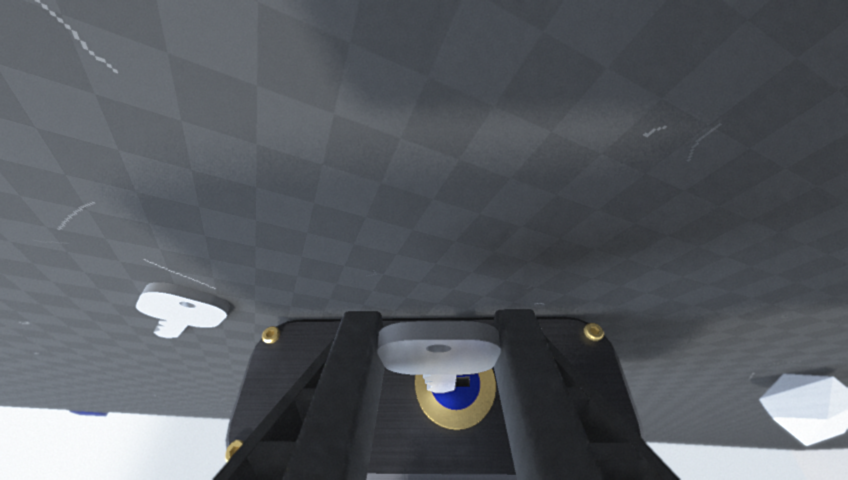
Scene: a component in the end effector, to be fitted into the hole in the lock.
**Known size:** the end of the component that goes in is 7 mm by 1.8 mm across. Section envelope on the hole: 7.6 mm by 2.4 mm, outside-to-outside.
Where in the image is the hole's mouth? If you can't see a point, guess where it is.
[454, 381]
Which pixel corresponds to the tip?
[439, 388]
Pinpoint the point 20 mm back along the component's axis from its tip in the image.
[438, 366]
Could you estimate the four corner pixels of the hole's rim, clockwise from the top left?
[440, 376], [469, 376], [470, 386], [440, 387]
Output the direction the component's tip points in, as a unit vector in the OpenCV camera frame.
[0.04, 0.59, 0.80]
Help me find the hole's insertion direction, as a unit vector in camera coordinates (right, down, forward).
[0.04, 0.59, 0.80]
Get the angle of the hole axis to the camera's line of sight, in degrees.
13
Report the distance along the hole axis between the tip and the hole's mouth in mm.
Unclear from nearly end-on: probably 0 to 5 mm. A look from the side would settle it.
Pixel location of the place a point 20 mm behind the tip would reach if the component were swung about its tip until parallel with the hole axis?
[439, 366]
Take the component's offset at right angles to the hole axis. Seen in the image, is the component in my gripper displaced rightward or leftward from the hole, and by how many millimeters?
Leftward, 4.0 mm
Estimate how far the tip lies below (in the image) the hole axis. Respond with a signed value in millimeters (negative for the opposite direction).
1.9
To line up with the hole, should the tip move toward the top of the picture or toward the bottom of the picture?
up
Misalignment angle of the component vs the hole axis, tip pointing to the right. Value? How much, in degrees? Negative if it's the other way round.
0
